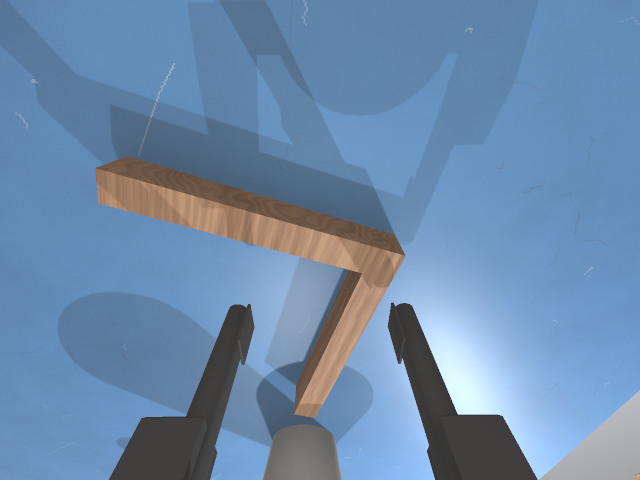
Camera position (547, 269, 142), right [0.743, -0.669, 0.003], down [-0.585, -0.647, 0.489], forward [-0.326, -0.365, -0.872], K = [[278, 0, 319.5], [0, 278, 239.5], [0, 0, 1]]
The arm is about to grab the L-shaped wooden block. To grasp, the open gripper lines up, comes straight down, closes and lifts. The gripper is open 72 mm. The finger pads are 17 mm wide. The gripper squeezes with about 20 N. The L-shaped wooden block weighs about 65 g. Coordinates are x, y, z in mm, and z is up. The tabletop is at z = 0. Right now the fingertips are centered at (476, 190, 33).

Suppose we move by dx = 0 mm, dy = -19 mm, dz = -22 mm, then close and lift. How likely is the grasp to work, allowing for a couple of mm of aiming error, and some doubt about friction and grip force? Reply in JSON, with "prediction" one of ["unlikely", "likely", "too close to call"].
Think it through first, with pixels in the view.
Open fingertips: (283, 306) and (399, 305)
Their height above the table: 11 mm
Way in: clear.
The fingers overlap it by 12 mm from their tips.
Width at the pads: 22 mm
Once gripped, the pads press on it head-on.
Weight: about 65 g
Center of mass: (302, 289), 33 mm horizontally from the middle of where it's gripped
The pads can hold that.
Answer: {"prediction": "likely"}

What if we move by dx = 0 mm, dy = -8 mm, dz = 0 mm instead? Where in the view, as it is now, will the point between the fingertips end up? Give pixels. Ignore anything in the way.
(330, 323)
